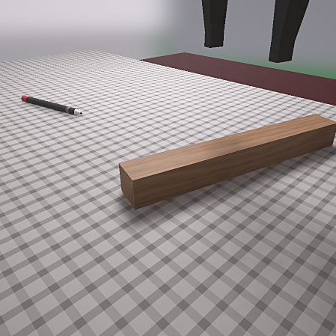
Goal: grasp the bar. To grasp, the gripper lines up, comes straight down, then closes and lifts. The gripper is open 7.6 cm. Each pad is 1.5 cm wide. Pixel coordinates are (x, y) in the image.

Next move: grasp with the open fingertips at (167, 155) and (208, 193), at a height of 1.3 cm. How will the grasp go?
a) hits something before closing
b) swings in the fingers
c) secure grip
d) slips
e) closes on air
c
